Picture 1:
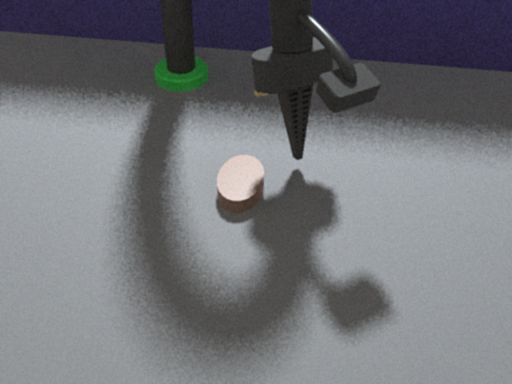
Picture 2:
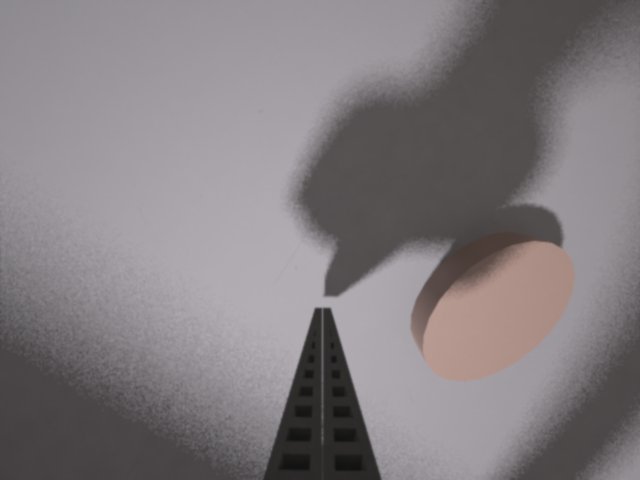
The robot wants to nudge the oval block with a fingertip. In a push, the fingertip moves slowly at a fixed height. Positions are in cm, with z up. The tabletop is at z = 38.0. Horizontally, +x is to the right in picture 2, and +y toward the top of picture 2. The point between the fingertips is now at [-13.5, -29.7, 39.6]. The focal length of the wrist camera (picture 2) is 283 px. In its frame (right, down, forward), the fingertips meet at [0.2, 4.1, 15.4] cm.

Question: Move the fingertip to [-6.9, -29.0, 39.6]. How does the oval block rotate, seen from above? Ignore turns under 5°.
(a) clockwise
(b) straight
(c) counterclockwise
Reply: b

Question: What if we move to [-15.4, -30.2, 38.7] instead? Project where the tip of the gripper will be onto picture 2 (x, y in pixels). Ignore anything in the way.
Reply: [288, 316]

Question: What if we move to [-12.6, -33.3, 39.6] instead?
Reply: [337, 374]

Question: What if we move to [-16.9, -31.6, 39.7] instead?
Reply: [260, 347]

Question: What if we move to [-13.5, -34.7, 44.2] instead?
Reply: [322, 475]
